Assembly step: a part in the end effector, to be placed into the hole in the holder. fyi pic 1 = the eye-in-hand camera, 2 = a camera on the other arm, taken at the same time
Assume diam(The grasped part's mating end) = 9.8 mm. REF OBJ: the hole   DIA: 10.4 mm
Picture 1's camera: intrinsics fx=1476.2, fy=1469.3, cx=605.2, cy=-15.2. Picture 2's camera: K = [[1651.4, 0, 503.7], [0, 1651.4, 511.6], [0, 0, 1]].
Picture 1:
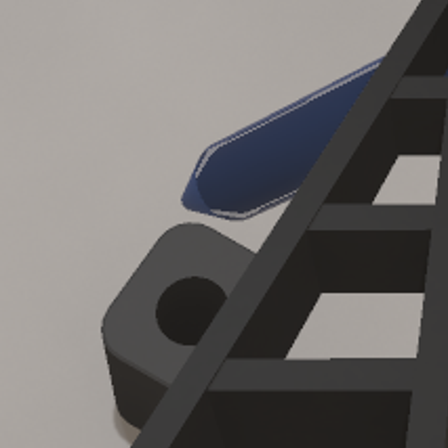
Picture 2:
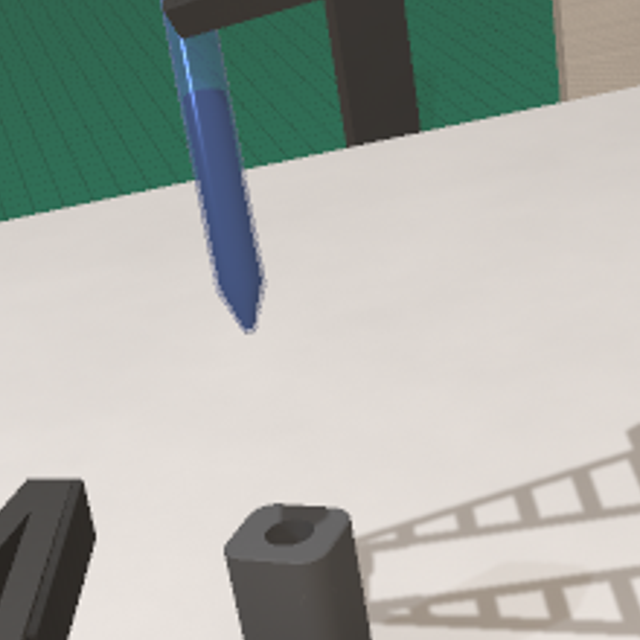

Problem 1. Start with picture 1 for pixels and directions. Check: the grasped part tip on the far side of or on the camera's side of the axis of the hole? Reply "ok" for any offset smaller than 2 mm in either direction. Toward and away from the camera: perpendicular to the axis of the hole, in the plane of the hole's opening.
ok
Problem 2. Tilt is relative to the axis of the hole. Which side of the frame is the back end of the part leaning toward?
Right
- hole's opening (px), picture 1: (192, 310)
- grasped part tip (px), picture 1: (190, 200)
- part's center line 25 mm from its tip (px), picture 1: (315, 140)
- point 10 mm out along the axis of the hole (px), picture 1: (192, 290)
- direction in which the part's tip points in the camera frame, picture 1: [-0.72, 0.36, 0.59]
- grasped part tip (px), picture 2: (249, 332)
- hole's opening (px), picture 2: (289, 532)
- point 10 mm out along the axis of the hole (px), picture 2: (281, 490)
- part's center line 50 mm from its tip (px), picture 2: (201, 80)
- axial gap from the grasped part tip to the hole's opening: 45.6 mm
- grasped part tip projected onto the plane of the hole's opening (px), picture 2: (289, 532)
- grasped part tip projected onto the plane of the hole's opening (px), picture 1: (192, 310)
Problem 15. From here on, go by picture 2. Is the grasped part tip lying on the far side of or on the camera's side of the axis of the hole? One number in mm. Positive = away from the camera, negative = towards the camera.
-0.1
